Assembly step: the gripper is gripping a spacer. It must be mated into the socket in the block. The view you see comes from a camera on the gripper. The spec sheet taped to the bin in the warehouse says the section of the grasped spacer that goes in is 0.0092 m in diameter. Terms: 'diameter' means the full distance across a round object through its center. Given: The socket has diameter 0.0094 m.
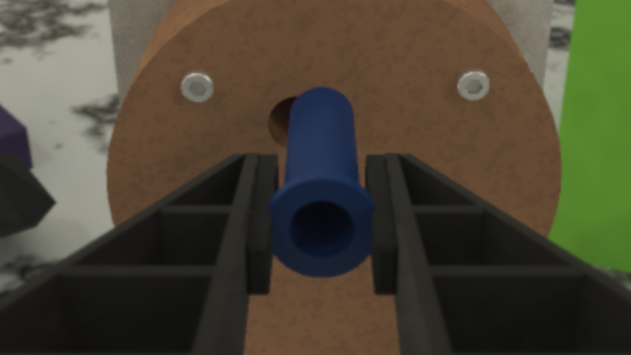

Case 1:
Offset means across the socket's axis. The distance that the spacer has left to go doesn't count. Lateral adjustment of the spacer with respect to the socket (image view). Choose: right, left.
Left
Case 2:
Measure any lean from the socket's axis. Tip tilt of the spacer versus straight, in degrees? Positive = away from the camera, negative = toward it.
+4.1°
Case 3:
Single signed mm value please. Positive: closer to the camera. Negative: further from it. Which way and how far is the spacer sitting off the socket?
4.5
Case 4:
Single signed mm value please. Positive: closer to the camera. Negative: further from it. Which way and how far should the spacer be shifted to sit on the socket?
-4.5
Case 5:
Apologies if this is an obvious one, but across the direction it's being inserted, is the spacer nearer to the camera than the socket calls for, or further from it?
nearer
